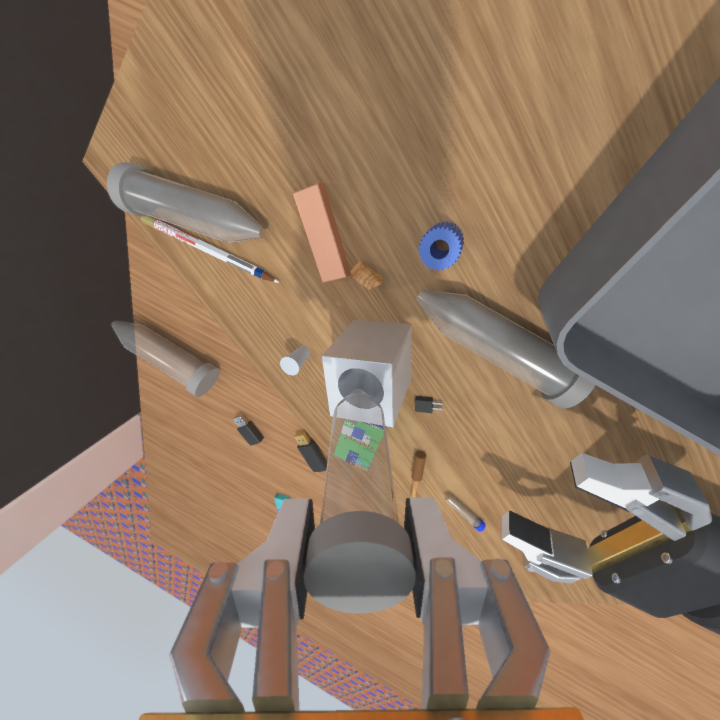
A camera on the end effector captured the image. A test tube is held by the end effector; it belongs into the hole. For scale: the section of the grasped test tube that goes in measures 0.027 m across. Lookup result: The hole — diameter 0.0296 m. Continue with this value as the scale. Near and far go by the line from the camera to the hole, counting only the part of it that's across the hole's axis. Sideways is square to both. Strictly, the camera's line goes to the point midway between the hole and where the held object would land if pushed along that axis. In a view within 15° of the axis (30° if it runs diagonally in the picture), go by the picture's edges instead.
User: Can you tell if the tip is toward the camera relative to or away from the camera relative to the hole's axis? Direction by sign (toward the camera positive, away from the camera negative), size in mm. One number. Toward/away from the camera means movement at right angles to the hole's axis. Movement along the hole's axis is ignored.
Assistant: -1.6
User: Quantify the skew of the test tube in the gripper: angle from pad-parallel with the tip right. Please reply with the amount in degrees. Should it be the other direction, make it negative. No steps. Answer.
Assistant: 0.0
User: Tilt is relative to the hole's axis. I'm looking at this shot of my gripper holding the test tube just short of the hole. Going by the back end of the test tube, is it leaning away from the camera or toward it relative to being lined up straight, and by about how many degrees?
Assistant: Toward the camera, 14.8°
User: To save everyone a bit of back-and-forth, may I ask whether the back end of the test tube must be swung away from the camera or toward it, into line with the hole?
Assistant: Away
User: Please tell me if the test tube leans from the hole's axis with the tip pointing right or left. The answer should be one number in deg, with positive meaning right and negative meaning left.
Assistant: -14.6
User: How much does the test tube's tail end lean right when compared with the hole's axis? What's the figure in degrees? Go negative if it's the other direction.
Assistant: 14.6
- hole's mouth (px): (360, 389)
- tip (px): (358, 393)
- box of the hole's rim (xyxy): [337, 368, 383, 408]
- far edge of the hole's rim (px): (351, 404)
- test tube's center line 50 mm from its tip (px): (358, 448)
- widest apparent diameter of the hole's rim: 49 px
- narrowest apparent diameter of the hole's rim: 37 px
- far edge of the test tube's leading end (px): (356, 398)
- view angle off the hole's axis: 40.1 deg
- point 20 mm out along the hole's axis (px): (348, 409)
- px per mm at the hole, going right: 1.7
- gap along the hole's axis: 2.7 mm
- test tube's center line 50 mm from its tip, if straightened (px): (323, 454)
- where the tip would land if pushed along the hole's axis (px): (359, 391)
